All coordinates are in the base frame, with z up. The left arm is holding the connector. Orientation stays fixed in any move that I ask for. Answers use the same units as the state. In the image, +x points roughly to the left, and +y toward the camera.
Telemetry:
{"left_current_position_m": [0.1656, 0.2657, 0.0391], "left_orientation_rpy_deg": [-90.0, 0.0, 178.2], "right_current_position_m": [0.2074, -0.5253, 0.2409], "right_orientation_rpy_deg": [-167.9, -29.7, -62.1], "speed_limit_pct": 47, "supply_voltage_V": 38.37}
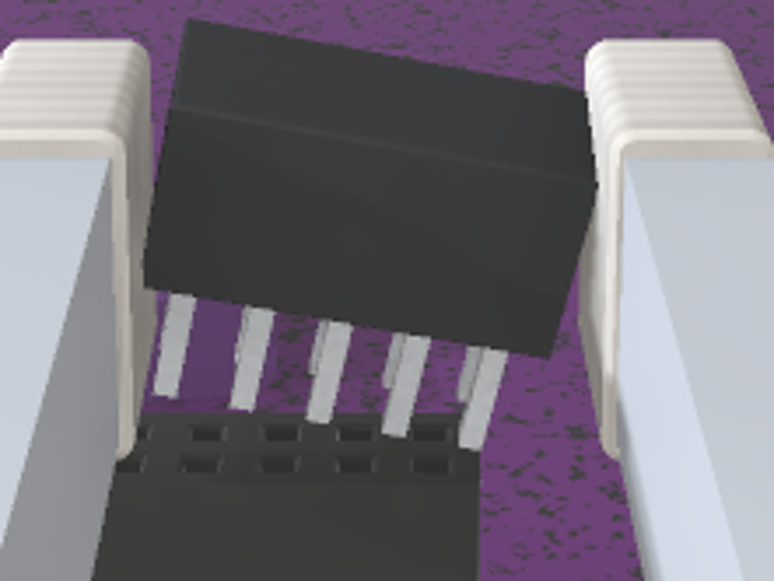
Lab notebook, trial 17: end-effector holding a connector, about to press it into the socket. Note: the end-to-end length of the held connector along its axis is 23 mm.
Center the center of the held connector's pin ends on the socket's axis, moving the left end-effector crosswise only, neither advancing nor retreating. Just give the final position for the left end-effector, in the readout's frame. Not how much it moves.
[0.1684, 0.2658, 0.0391]
